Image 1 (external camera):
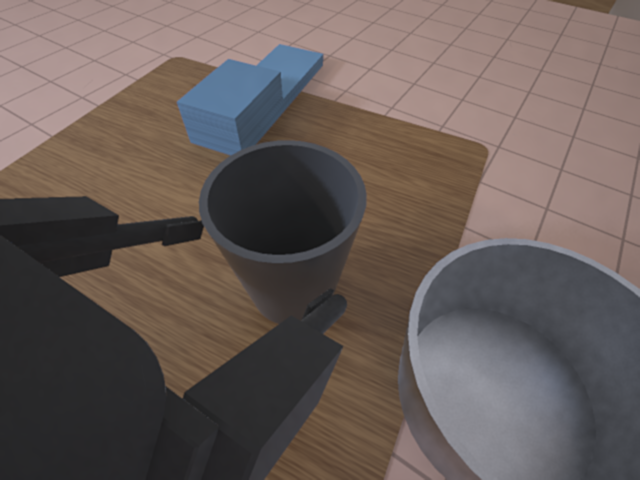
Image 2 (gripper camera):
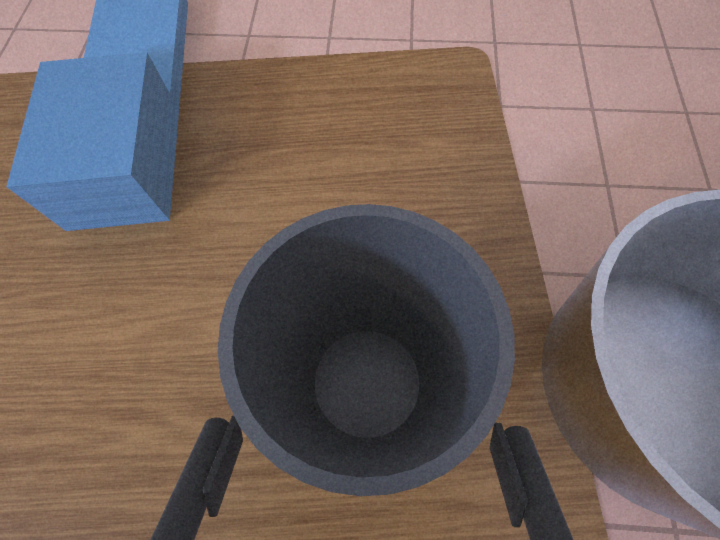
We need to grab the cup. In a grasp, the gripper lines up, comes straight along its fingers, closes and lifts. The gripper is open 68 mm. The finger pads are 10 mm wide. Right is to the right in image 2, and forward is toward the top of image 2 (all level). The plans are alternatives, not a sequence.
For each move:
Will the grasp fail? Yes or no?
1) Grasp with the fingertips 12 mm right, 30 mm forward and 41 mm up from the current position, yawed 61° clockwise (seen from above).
Yes
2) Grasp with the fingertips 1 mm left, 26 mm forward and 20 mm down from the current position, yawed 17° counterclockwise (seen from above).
No
